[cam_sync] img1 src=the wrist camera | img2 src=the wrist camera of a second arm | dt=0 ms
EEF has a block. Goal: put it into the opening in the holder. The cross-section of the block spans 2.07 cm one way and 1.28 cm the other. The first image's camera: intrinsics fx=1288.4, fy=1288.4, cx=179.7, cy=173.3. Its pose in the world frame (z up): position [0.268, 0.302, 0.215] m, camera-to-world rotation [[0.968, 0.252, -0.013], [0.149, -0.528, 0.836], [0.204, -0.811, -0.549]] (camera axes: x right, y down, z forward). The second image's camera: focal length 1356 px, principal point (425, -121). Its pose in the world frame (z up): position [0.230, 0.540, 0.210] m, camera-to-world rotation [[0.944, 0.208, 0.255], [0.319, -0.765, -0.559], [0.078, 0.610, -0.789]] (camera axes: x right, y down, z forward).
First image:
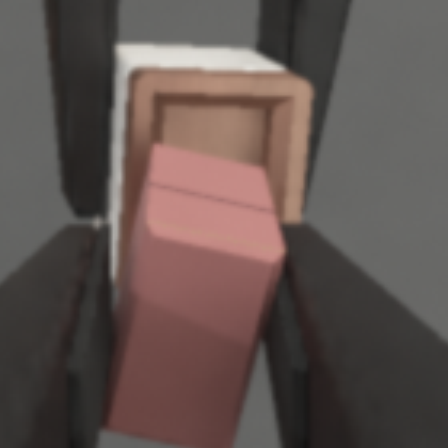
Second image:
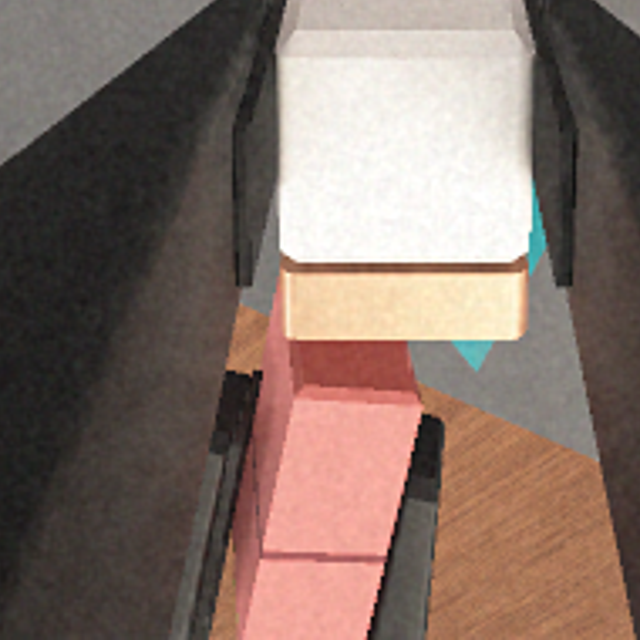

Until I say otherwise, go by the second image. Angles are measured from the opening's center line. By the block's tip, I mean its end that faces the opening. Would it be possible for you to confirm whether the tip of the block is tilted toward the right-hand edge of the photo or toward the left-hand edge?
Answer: It is tilted toward the right-hand edge.
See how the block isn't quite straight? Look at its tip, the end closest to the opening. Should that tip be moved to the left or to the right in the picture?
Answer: Left
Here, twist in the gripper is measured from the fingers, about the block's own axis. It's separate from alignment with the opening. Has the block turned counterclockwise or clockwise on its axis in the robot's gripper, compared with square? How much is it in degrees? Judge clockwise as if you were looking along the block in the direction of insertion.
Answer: 14° clockwise
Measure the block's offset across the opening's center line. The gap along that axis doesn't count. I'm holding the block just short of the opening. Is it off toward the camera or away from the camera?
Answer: It's off away from the camera.
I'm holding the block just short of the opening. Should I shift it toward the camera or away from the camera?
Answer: I should shift it toward the camera.
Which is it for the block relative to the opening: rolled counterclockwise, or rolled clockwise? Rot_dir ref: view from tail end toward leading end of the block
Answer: Clockwise
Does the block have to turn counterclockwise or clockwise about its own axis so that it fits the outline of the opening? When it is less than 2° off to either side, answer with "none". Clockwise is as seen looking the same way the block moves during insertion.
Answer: Counterclockwise
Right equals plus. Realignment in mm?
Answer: 5.7 mm
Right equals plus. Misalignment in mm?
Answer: -5.7 mm
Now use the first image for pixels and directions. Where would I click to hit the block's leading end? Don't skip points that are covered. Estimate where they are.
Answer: (187, 238)
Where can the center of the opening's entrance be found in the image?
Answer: (216, 196)
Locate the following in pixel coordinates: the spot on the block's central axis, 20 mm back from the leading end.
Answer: (188, 295)
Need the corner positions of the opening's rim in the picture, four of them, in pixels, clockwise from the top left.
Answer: (168, 108), (277, 111), (263, 279), (157, 279)
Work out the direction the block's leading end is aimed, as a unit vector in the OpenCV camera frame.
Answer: [0.00, -0.24, 0.97]
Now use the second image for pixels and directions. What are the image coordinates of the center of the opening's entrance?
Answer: (404, 250)
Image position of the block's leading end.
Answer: (348, 328)
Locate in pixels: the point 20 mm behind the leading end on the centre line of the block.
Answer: (313, 485)
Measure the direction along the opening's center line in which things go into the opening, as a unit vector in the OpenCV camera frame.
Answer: [0.01, -0.96, -0.26]
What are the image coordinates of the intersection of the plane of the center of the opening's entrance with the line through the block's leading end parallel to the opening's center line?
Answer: (347, 237)
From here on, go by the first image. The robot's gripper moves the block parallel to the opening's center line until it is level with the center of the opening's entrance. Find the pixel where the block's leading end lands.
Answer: (170, 214)
